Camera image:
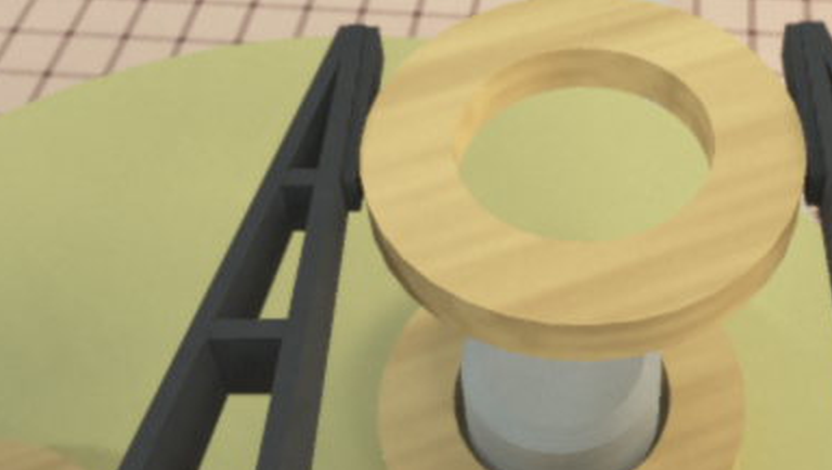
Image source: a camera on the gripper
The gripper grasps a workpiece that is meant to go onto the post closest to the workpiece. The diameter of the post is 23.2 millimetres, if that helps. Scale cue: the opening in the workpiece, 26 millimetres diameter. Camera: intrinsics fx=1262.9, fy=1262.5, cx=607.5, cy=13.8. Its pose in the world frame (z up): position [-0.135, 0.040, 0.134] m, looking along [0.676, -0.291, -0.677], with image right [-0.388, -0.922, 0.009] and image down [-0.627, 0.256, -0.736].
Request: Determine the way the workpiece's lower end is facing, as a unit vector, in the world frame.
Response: [-0.02, 0.01, -1.00]
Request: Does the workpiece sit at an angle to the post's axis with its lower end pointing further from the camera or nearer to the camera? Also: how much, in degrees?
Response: nearer, 1 degree
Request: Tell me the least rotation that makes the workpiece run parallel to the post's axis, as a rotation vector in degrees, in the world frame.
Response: [0, -1, 0]
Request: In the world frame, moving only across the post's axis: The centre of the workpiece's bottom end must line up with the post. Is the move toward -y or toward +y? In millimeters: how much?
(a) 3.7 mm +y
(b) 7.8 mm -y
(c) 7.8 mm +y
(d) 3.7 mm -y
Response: a
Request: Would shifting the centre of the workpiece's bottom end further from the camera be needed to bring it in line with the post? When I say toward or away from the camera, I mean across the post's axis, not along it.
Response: no
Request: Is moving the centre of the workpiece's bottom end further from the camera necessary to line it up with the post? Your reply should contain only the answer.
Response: no
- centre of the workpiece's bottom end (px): (584, 176)
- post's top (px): (561, 350)
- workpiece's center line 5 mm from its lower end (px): (583, 143)
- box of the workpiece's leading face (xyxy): [369, 32, 797, 363]
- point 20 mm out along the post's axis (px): (558, 244)
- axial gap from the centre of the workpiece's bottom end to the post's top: 27.1 mm
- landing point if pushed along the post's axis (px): (584, 327)
